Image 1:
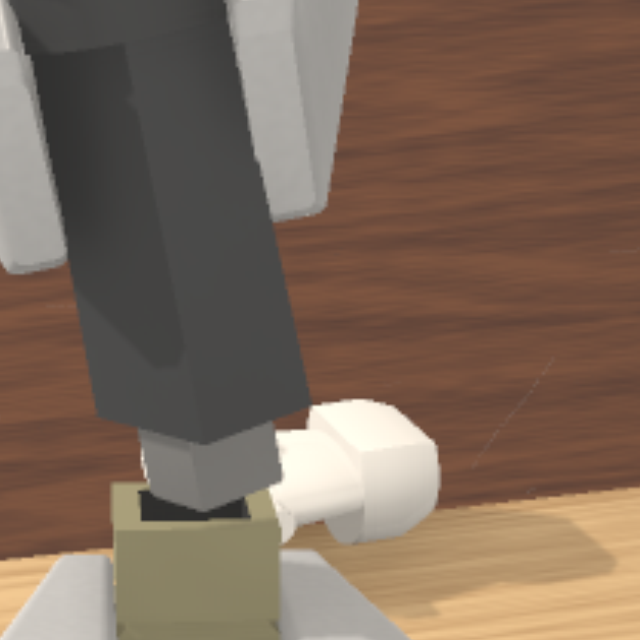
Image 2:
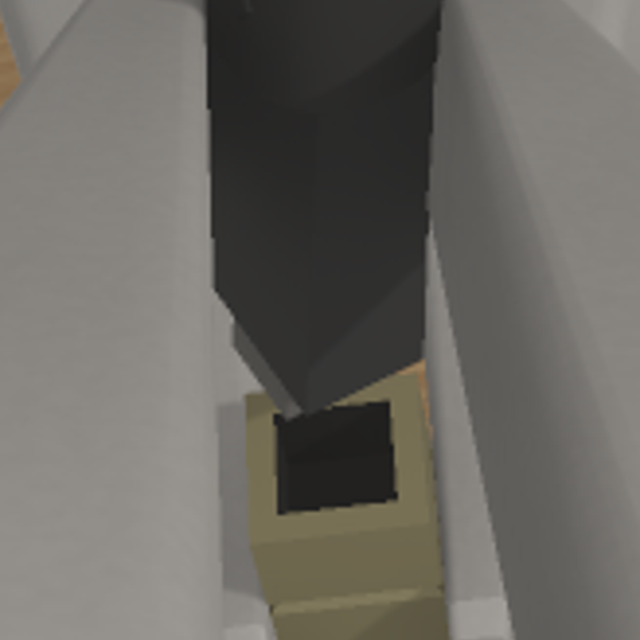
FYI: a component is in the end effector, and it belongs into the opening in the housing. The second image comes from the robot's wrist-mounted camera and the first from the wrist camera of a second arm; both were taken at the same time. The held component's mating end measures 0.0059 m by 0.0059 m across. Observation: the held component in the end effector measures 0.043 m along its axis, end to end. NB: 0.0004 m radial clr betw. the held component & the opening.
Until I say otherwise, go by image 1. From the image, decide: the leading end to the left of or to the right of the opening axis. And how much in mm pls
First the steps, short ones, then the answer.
Leading end at (217, 489), opening at (193, 504)
Gap along the axis ≈ 2.4 mm
Pushed straight in, it lands at (217, 526)
Its miss has a component of 24.1 px to the right
Scale that way ≈ 16.18 px/mm
Offset = 24.1 / 16.18 = 1.5 mm
So: 1.5 mm right

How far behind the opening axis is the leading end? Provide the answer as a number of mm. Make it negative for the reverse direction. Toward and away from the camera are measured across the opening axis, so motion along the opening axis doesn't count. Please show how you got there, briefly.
Image 1: leading end at (217, 489), opening at (193, 504)
Image 2: leading end at (303, 364), opening at (334, 456)
Let g be the gap along the axis, d the offset away from image 1's camera, and s the offset to the right in image 1
s ≈ 1.5 mm
In image 1 it looks 0.9 mm out along the axis: 0.95 g + 0.3 d = 0.9
In image 2 it looks 5.3 mm out along the axis: 0.59 g - 0.79 d + 0.18 s = 5.3
Solving: g = 2.4 mm, d = -4.6 mm
So: -4.6

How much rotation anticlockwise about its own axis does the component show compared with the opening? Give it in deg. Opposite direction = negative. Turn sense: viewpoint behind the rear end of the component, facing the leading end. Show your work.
Across its leading end, its midline runs from (176, 505) to (257, 474)
Matched to the opening, that would run from (169, 499) to (265, 480)
So it's rolled about 29° anticlockwise
So: 29

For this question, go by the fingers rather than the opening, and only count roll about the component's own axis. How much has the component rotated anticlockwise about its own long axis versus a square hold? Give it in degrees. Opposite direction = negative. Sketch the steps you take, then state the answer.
Across its leading end, its midline runs from (176, 505) to (257, 474)
Square in the fingers, that would run from (169, 499) to (265, 480)
So it's rolled about 29° anticlockwise
So: 29

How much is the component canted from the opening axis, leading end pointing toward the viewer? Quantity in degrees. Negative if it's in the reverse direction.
-1

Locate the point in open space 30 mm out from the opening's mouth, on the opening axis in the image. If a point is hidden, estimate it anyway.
(189, 25)

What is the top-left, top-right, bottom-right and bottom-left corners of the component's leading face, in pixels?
(151, 497), (230, 467), (284, 482), (203, 513)

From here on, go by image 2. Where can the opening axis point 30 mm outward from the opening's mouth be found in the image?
(242, 98)

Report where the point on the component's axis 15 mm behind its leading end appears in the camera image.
(310, 190)

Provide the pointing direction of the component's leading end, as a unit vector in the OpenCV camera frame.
[0.00, 0.78, 0.62]

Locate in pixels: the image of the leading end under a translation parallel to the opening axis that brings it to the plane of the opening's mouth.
(309, 390)

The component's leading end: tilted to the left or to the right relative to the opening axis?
Left

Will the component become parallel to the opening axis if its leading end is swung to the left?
No

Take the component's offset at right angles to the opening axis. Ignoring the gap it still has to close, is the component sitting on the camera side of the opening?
No
